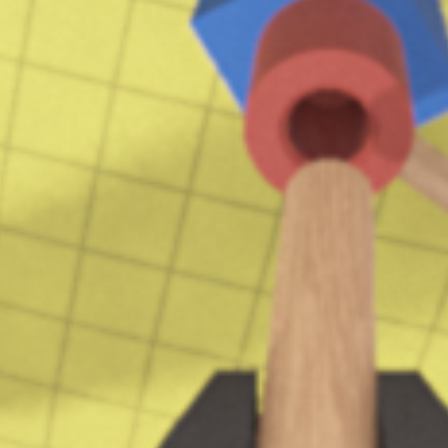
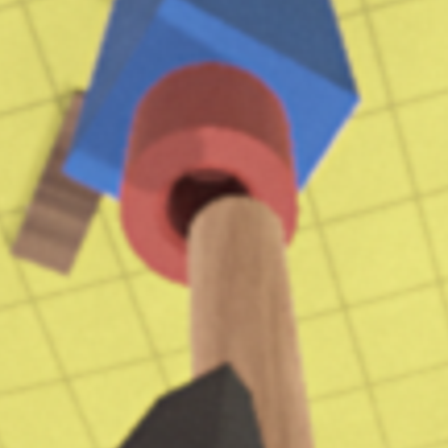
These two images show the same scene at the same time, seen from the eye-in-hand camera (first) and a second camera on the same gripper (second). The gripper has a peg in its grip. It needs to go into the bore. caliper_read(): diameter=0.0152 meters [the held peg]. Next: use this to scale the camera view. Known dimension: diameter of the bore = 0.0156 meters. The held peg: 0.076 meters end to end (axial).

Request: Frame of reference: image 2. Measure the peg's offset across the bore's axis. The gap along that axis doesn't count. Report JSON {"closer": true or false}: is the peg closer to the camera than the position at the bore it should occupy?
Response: {"closer": true}
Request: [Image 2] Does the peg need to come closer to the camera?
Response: No.
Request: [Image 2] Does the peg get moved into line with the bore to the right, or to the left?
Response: left
